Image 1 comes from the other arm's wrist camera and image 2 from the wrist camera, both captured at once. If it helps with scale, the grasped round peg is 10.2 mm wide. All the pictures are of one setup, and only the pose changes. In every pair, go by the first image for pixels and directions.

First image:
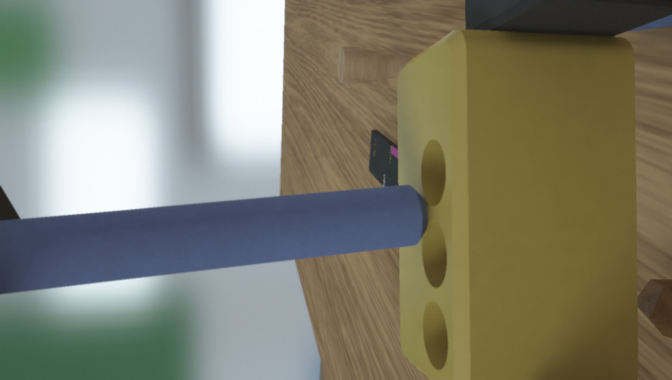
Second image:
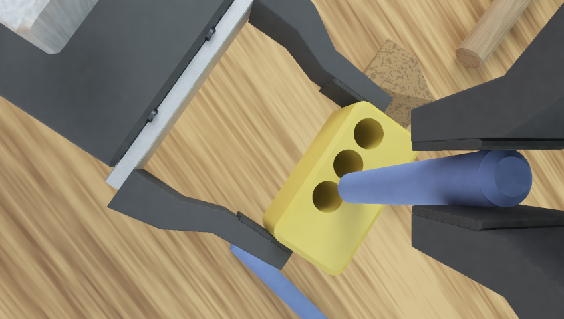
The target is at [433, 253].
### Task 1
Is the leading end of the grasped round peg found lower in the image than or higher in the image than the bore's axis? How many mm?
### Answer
higher, 6.5 mm
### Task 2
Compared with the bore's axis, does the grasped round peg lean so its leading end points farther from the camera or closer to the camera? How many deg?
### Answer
farther, 3 degrees
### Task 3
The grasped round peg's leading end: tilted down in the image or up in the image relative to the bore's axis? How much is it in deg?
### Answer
up, 4 degrees
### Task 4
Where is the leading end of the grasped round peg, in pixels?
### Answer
[419, 214]
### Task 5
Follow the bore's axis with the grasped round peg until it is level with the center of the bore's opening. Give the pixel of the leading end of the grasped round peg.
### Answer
[422, 214]
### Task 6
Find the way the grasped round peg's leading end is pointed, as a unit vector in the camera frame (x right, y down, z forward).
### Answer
[0.96, -0.08, 0.25]

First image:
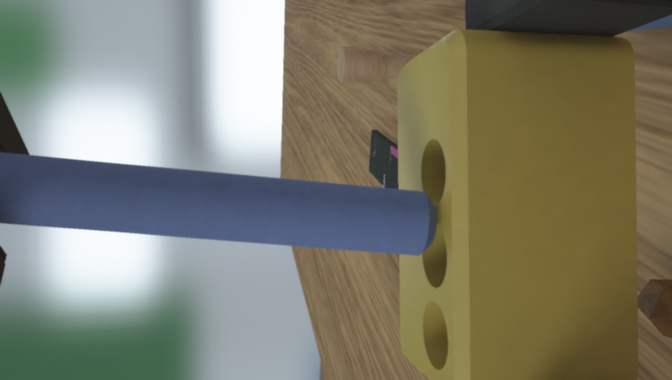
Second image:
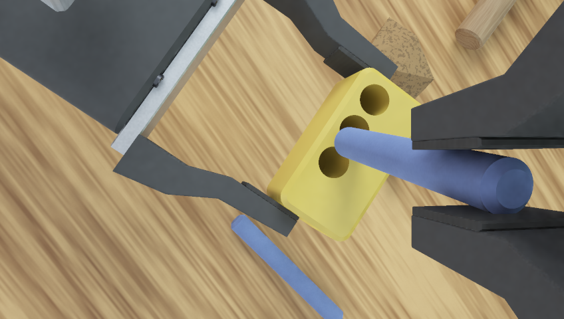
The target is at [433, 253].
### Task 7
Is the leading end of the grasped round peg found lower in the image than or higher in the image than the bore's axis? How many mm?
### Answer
higher, 4.7 mm
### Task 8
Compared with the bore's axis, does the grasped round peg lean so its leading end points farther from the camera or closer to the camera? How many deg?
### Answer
closer, 4 degrees
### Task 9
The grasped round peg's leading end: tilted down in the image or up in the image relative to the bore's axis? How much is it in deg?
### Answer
down, 6 degrees
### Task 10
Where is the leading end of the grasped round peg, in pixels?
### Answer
[430, 224]
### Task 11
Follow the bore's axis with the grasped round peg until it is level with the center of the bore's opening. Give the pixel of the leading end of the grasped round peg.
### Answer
[433, 224]
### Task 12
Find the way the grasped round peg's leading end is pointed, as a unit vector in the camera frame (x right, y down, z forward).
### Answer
[0.99, 0.09, 0.13]
